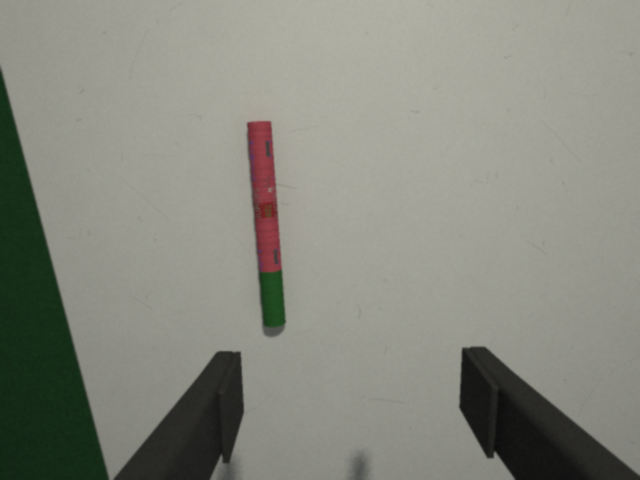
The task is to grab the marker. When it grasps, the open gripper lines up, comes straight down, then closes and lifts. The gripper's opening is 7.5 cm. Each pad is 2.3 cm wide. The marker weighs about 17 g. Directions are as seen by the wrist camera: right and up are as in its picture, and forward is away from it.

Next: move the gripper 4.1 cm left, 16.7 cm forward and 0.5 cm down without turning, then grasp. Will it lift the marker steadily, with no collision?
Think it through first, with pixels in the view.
Open fingertips: (227, 314) and (330, 312)
Their height above the table: 0.3 cm
Way in: clear.
The fingers overlap it by 1.3 cm from their tips.
Width at the pads: 1.6 cm
Once gripped, the pads press on it head-on.
Weight: about 17 g
Center of mass: (267, 227), 6.3 cm horizontally from the middle of where it's gripped
The pads can hold that.
Answer: Yes
